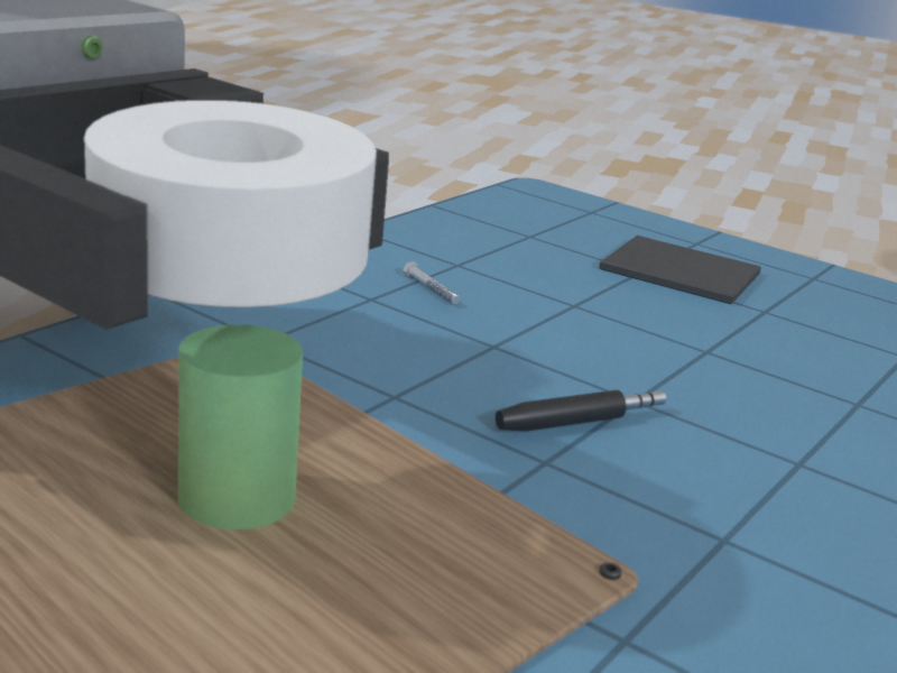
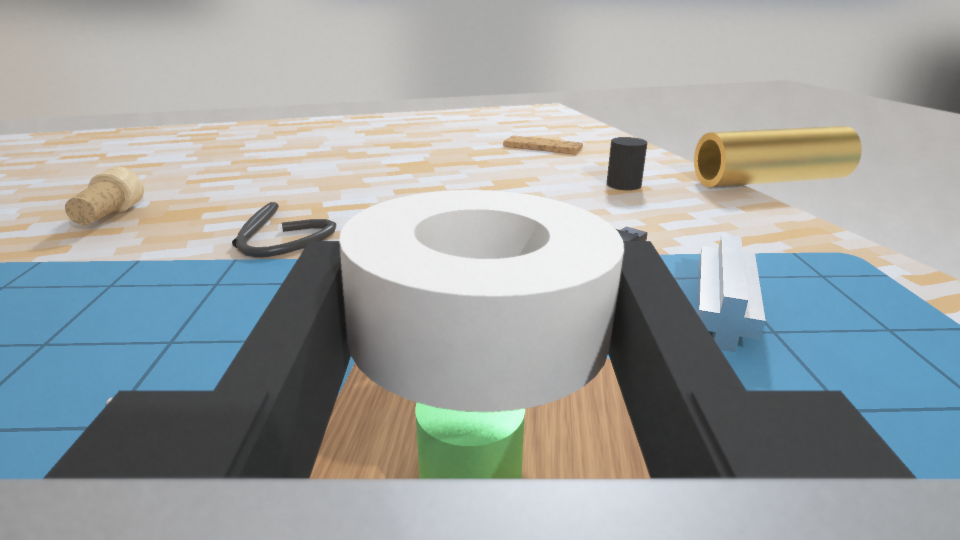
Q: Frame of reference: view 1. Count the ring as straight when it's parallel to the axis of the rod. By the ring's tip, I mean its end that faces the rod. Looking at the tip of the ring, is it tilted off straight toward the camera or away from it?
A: Away

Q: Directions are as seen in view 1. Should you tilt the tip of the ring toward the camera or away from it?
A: toward

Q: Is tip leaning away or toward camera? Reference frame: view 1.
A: away

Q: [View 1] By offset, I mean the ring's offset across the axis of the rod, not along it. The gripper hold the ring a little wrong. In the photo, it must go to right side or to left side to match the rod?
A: Right side

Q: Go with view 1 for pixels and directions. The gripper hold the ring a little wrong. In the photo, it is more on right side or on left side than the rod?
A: Left side

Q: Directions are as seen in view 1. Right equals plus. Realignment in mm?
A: 2.4 mm
